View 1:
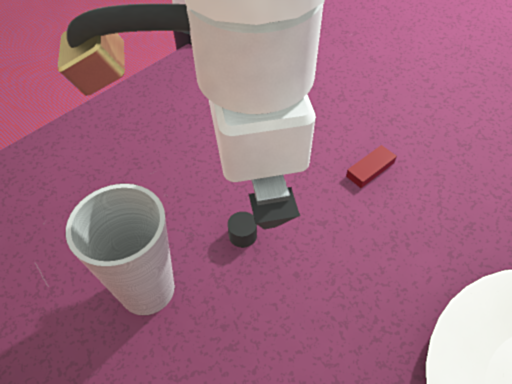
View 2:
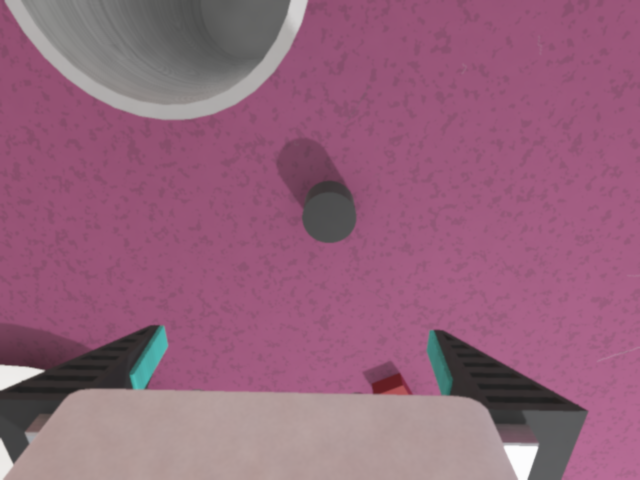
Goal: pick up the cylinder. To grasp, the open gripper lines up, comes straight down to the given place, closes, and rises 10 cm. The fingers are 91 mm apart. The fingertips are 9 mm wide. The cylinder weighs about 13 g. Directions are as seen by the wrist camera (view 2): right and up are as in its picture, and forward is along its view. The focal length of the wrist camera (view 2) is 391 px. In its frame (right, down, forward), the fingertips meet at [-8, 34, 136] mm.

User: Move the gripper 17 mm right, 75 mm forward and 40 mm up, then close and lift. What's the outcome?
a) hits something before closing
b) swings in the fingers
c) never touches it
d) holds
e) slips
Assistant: d

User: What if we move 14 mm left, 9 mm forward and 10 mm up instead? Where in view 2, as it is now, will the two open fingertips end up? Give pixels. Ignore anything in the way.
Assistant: [138, 303] and [383, 307]

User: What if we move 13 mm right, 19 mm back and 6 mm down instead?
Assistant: [185, 370] and [490, 376]

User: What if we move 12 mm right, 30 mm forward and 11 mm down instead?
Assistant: [223, 344] and [437, 348]
